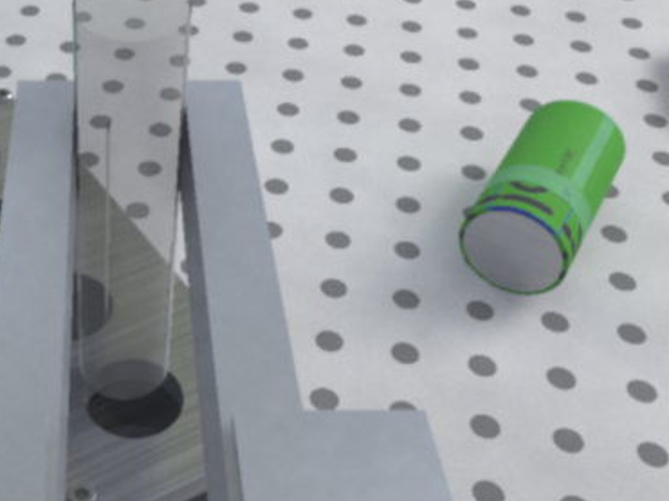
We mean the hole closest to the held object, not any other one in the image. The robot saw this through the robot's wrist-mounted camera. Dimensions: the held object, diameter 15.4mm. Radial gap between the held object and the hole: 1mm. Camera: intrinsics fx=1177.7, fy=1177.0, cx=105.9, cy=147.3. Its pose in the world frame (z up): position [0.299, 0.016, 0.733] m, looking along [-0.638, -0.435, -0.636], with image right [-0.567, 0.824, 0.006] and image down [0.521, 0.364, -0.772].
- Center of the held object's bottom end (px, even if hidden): (123, 365)
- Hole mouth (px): (133, 397)
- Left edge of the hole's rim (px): (84, 395)
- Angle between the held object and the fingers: 80°
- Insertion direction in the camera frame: [-0.01, 0.77, 0.64]
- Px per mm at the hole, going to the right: 5.7
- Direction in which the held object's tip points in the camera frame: [0.00, 0.72, 0.69]
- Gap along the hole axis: 5 mm
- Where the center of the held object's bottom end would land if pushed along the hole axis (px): (123, 382)
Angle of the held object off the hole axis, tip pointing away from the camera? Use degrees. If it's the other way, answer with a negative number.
4
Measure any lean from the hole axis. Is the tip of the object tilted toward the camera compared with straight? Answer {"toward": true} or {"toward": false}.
{"toward": false}
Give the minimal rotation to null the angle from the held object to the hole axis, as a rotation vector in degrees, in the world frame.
[2, -3, 0]
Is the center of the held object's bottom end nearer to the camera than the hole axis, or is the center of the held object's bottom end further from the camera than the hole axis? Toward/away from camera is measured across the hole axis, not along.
Further
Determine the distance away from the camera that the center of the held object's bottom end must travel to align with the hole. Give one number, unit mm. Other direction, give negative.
-3
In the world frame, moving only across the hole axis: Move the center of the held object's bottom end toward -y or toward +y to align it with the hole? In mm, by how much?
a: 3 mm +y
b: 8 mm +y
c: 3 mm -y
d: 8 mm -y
a
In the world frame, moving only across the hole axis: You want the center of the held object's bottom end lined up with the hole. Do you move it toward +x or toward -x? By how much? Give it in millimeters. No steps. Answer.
+x, 2 mm
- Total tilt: 4°
